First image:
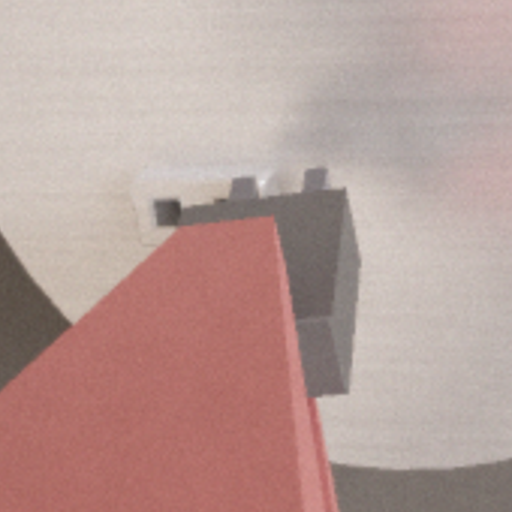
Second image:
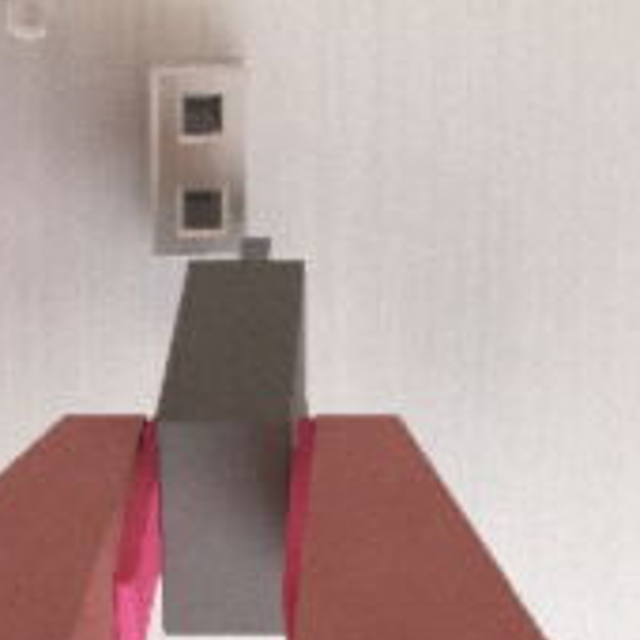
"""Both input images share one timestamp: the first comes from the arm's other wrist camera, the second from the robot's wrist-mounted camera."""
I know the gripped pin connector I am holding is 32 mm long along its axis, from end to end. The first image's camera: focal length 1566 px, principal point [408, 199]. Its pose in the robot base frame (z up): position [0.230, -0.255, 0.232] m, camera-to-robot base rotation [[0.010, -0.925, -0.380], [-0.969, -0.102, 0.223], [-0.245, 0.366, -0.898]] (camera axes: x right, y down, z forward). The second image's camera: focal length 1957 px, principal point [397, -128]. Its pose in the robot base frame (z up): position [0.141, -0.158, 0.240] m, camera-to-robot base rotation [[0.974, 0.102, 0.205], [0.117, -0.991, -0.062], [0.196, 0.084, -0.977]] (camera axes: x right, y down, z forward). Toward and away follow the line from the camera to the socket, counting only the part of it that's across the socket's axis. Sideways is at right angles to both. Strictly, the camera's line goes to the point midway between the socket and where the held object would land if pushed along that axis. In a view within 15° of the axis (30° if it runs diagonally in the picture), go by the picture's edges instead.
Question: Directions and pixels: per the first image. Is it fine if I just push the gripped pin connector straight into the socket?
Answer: No. Swing the gripped pin connector's tail end 13° left and 10° toward the top of the picture, pivoting on its tip. Shift the gripped pin connector 10.3 mm left and 5.5 mm toward the bottom of the picture. Then guide it straight in.

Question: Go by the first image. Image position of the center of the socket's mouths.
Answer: [199, 214]

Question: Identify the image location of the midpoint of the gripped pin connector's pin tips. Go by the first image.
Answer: [281, 181]

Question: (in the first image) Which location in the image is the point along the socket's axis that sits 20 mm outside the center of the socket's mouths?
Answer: [127, 289]

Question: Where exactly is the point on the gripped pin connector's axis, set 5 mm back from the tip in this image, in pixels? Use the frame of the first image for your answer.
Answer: [277, 206]

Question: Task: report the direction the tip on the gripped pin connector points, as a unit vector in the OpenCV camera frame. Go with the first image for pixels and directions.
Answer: [0.02, -0.53, 0.85]

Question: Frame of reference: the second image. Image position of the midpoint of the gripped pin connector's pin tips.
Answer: [258, 294]

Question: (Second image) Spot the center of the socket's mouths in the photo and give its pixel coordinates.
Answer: [202, 164]

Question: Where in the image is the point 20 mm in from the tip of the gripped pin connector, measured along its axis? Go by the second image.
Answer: [239, 427]

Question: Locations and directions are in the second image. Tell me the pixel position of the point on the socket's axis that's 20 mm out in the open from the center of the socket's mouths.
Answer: [230, 227]

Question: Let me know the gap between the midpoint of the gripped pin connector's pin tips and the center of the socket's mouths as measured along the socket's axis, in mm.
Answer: 1.4 mm

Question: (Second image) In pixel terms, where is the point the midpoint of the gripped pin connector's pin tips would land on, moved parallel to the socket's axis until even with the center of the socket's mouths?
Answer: [256, 289]

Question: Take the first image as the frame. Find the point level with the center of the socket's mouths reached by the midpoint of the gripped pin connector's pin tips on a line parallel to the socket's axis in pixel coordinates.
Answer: [286, 177]
